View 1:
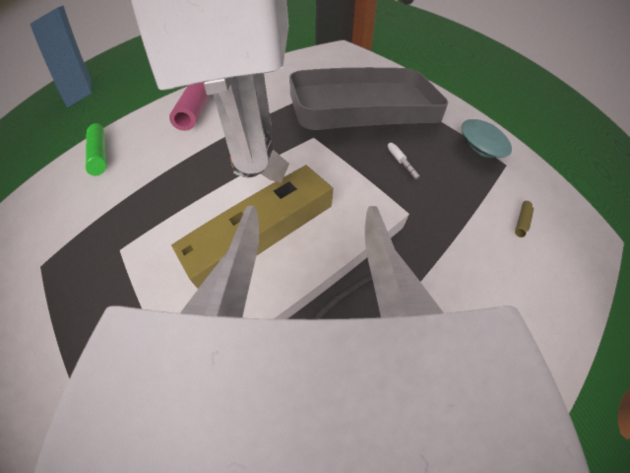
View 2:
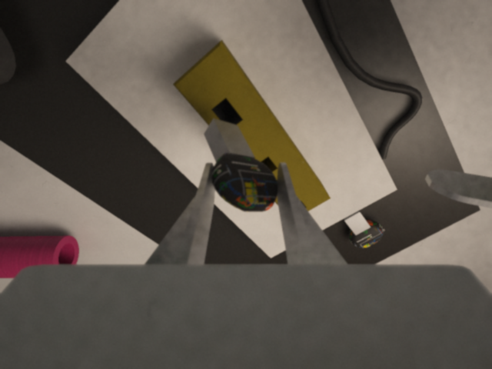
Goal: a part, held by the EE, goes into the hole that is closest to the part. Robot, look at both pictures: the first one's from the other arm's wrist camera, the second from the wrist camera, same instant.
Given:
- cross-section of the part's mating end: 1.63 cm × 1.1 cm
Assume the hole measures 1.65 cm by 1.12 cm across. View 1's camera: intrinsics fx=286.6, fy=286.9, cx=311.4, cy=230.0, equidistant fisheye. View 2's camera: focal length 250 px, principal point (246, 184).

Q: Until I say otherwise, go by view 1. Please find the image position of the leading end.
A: (279, 172)

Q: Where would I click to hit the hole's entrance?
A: (285, 190)

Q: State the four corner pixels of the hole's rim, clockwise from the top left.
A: (272, 190), (289, 181), (297, 189), (280, 199)

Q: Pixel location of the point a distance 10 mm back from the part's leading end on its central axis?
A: (273, 167)

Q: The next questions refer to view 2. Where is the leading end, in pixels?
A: (220, 128)

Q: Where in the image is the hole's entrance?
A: (227, 114)

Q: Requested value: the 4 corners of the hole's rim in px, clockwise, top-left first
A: (211, 109), (225, 97), (243, 119), (228, 130)

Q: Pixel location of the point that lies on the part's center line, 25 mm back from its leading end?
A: (236, 162)

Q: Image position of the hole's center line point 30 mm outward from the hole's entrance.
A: (226, 132)

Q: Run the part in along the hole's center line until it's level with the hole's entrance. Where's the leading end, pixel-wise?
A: (221, 119)

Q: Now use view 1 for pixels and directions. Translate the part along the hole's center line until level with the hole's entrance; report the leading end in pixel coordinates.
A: (281, 186)

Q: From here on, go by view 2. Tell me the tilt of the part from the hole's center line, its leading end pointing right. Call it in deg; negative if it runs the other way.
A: -23

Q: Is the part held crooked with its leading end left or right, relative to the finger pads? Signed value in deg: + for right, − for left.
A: -22

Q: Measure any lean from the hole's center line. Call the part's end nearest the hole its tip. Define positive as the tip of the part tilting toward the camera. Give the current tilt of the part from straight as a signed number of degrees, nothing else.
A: 23

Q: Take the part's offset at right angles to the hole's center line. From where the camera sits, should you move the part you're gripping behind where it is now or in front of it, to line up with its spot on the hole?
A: In front

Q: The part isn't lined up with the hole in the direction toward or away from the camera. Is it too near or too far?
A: Too far

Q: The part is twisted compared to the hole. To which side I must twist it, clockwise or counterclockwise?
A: Clockwise

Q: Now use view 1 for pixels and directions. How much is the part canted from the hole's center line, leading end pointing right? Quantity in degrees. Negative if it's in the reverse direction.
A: 26

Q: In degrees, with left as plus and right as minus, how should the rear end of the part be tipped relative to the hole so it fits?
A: -26°
